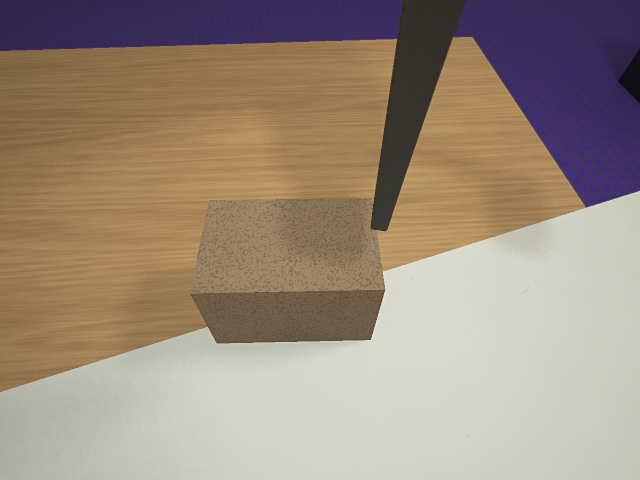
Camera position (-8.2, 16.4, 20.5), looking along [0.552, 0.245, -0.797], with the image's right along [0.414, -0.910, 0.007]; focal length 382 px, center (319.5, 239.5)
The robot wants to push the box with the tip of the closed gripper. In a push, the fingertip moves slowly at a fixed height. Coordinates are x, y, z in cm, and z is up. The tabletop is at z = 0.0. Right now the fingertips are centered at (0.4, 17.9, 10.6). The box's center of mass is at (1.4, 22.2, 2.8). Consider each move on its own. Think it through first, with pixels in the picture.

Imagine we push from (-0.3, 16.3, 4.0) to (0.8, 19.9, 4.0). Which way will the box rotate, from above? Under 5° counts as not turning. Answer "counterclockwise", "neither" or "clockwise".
Center of mass: (292, 272)
Path: (390, 333) to (328, 287)
The line of the push goes through the center of mass.
The fingertip meets that side 48° from head-on, so it slides along it, and the force ends up right of the center of mass.
That turns it counterclockwise.
Answer: counterclockwise

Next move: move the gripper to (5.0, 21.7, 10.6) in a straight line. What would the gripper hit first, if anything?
Path of the gripper's tip: (379, 219) to (331, 117)
Height above the table: 10.6 cm to 10.6 cm
Nothing is in the way.
Answer: Nothing

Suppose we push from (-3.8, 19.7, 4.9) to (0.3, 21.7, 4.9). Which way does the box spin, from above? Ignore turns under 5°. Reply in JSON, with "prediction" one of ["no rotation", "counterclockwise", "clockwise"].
Center of mass: (292, 272)
Path: (287, 366) to (290, 271)
The line of the push goes through the center of mass.
That leaves almost no lever to turn it.
Answer: {"prediction": "no rotation"}

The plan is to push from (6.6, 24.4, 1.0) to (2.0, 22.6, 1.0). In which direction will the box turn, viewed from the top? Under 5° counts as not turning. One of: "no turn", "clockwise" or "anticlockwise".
Center of mass: (292, 272)
Path: (300, 216) to (292, 279)
Looking along the push, its line passes 0.1 cm right of the center of mass.
That leaves almost no lever to turn it.
Answer: no turn
